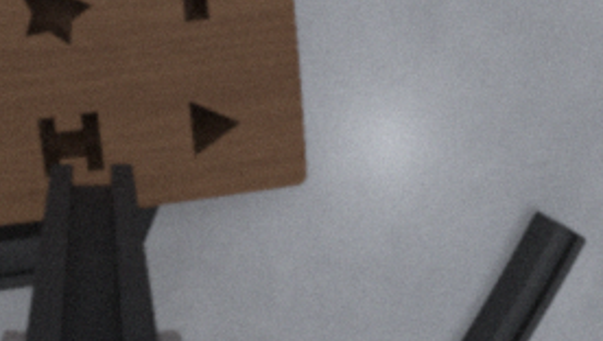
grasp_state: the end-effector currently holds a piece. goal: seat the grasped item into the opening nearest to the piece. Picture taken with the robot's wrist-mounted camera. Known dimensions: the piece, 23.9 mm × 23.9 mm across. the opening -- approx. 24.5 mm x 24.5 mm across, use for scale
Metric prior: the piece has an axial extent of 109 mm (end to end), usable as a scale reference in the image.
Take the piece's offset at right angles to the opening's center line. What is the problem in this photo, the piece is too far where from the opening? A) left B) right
B
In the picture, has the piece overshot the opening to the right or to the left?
It has overshot to the right.
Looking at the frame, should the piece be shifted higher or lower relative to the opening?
Lower
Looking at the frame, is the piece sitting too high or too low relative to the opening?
Too high
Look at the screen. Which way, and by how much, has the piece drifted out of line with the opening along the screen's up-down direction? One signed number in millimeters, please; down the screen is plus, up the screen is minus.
-4 mm
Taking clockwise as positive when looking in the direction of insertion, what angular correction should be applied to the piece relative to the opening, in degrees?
-7°
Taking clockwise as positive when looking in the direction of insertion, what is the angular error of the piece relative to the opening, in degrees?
7°
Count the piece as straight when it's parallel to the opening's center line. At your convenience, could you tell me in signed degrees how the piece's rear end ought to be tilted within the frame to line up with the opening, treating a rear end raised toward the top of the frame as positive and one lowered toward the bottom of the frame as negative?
+3°
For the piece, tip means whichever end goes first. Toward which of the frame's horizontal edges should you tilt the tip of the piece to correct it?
Toward the bottom edge
